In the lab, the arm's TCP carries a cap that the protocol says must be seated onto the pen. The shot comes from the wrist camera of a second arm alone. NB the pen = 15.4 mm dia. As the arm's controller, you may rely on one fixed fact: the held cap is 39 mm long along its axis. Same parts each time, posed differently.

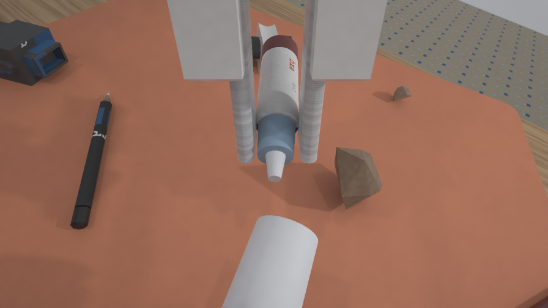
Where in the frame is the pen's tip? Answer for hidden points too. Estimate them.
(274, 178)
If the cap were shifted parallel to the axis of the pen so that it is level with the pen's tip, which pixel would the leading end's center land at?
(287, 180)

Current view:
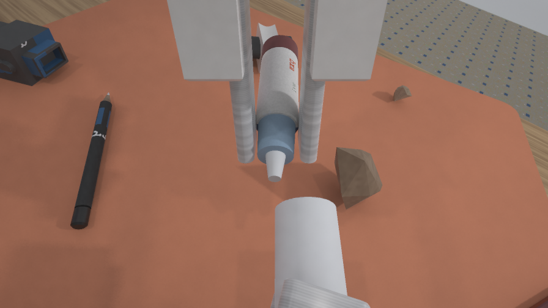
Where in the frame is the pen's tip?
(274, 178)
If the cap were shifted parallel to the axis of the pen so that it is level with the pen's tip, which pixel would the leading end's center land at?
(304, 181)

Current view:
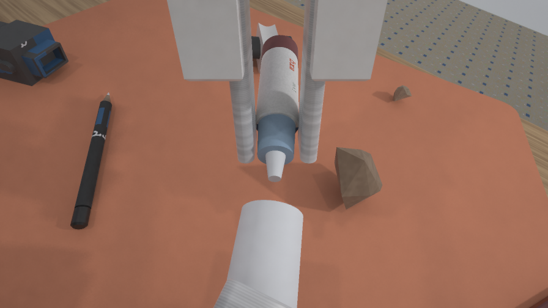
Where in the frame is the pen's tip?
(274, 178)
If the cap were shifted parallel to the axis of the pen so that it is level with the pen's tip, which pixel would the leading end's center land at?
(273, 179)

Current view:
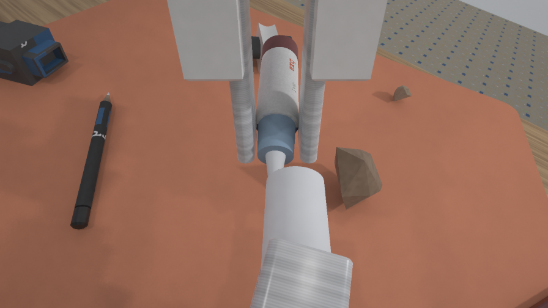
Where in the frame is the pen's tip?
(274, 178)
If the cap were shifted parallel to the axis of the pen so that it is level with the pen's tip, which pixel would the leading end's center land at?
(295, 180)

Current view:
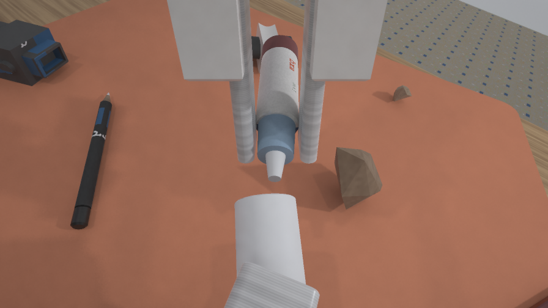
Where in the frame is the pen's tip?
(274, 178)
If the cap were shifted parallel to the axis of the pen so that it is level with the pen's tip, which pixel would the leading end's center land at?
(266, 177)

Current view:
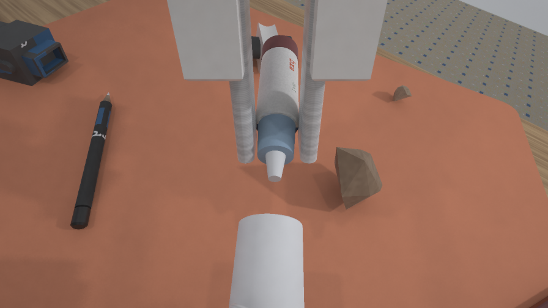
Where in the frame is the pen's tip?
(274, 178)
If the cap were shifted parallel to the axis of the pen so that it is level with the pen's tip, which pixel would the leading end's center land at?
(272, 178)
